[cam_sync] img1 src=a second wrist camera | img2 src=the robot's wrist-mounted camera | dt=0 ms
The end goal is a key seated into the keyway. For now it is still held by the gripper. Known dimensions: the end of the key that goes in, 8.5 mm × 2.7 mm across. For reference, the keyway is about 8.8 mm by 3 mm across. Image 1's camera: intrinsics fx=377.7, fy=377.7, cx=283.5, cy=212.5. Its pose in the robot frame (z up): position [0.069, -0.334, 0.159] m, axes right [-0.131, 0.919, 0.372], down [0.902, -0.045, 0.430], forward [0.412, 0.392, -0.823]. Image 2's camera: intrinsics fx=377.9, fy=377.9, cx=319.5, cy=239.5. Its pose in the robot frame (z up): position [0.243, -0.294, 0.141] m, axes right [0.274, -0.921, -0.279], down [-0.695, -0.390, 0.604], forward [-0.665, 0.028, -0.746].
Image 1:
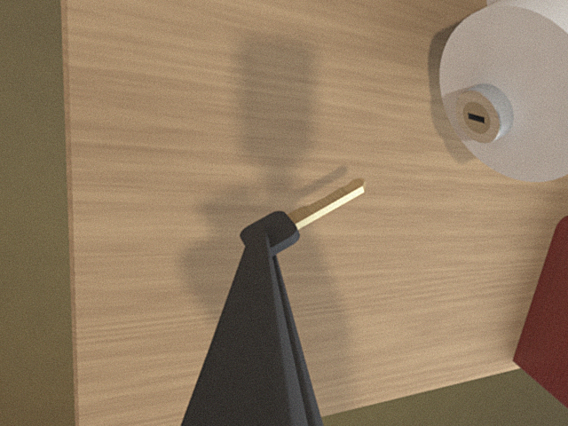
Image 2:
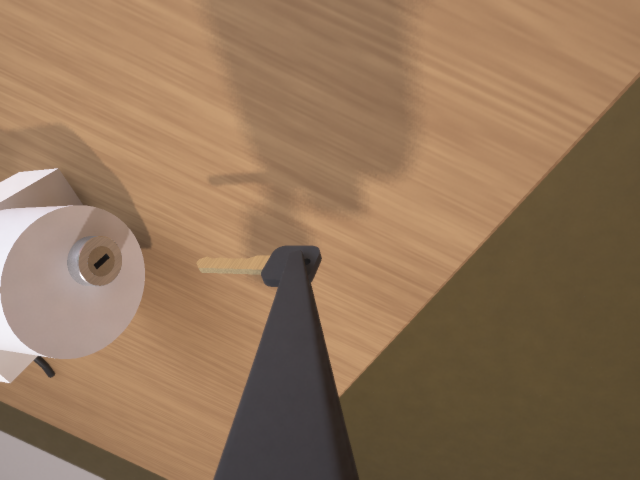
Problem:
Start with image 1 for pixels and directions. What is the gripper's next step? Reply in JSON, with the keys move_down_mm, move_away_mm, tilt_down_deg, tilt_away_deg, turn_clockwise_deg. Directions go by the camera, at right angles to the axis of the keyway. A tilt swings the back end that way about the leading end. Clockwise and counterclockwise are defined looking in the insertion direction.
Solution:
{"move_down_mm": -0.1, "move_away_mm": -0.1, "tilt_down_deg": 0, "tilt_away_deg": 0, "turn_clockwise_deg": 0}
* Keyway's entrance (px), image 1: (476, 117)
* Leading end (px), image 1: (363, 181)
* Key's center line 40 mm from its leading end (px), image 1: (276, 230)
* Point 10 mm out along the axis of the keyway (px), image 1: (457, 128)
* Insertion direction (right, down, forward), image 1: [0.87, -0.48, 0.14]
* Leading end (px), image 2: (199, 263)
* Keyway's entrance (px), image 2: (101, 261)
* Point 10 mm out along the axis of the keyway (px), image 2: (117, 261)
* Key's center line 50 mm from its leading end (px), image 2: (308, 265)
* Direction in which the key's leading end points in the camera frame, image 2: [-0.94, 0.00, 0.35]
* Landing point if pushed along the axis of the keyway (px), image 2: (101, 261)
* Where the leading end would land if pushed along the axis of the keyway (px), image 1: (476, 118)
